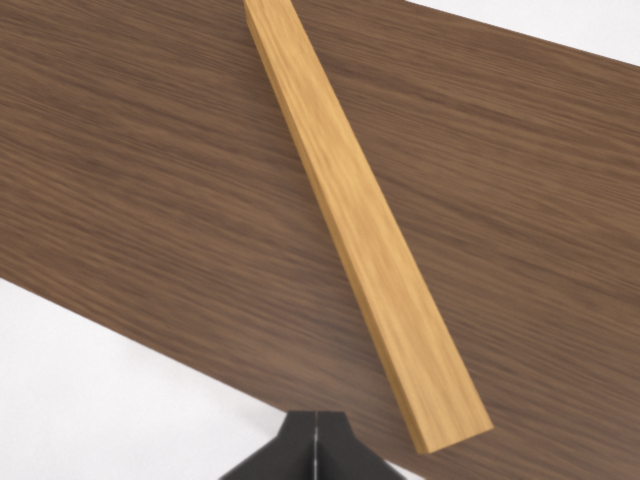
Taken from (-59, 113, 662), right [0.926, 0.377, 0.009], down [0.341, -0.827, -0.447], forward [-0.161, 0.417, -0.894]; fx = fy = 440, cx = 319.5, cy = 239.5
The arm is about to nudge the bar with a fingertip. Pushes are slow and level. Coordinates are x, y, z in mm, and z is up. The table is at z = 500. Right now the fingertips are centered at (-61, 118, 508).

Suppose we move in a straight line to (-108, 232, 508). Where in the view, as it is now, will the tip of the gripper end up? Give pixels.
(314, 136)

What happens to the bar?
It slides along with almost no turn.
